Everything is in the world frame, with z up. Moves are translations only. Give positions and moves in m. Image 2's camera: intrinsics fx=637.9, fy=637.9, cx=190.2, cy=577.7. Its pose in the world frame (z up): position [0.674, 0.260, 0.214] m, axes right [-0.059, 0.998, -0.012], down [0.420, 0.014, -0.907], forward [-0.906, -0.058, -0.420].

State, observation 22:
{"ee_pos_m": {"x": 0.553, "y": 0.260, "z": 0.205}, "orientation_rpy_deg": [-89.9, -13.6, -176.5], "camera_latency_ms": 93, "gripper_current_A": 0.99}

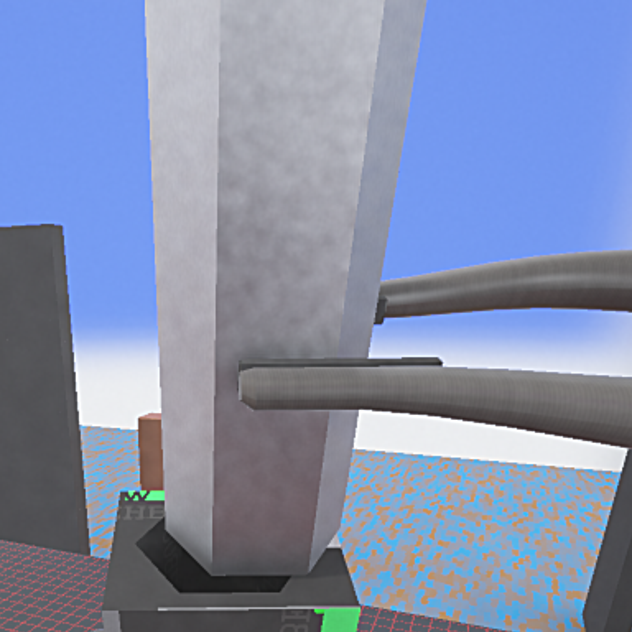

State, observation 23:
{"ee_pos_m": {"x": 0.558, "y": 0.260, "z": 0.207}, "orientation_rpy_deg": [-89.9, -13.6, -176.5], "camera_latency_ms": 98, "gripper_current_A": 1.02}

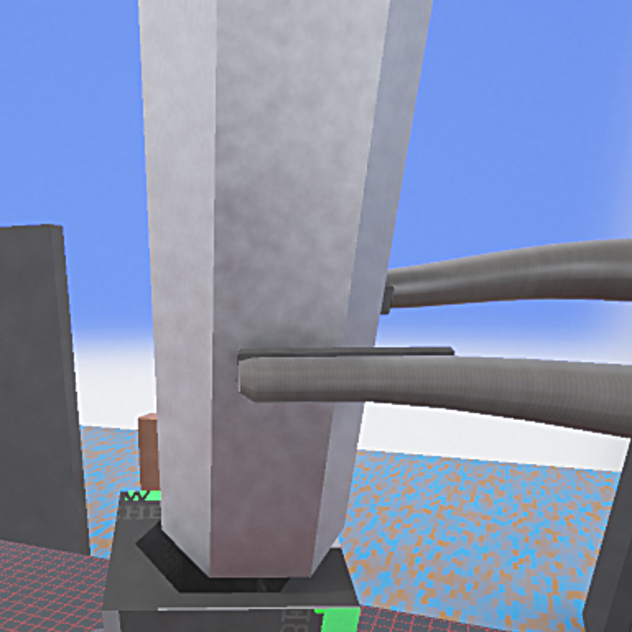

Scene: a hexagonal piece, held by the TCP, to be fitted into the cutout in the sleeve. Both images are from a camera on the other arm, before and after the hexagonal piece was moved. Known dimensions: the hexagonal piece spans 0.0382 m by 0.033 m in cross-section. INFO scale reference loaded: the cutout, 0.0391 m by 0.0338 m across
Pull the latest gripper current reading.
1.02 A

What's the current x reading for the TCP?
0.558 m

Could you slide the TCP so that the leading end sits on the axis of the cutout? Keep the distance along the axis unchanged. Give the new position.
{"x": 0.557, "y": 0.254, "z": 0.207}
